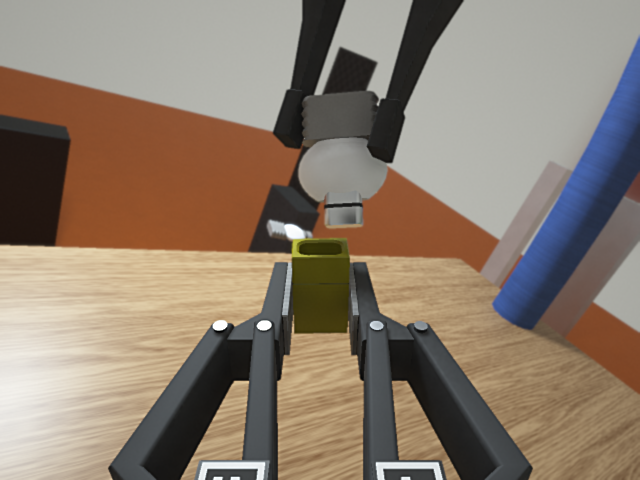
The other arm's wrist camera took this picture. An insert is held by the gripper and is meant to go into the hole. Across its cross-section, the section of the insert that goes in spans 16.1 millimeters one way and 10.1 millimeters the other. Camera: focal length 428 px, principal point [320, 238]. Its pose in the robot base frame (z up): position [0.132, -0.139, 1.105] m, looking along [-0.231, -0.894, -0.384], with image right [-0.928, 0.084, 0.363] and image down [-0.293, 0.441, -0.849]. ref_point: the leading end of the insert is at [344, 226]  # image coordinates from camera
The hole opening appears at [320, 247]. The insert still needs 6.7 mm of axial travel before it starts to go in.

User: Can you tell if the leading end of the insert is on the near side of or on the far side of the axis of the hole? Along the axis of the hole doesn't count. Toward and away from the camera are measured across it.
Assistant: far side
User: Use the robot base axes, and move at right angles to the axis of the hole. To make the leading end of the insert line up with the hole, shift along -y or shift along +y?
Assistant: +y
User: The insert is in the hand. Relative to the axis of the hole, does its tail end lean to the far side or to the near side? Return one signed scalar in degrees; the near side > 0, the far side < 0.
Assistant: -32.6
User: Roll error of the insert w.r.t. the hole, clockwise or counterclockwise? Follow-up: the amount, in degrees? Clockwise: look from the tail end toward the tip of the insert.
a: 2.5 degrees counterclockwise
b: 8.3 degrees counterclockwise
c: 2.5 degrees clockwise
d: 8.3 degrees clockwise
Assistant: d
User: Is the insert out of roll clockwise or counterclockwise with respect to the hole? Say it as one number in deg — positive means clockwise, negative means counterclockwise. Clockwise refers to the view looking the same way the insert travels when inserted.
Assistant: +8.3
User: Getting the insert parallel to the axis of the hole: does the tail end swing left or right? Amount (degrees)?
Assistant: 2.5 degrees right
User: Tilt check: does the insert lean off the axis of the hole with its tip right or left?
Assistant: right
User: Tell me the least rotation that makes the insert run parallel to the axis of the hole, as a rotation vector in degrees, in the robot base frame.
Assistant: [-30, 1, 12]
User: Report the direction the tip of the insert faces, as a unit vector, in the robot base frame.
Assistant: [-0.29, 0.54, -0.79]
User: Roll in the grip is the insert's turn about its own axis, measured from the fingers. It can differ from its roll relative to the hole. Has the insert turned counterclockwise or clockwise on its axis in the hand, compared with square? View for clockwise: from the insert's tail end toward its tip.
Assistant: counterclockwise
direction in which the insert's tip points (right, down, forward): [0.03, 0.99, -0.11]
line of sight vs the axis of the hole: 62.6 degrees
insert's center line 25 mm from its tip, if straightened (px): [345, 168]
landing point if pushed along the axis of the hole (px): [343, 240]
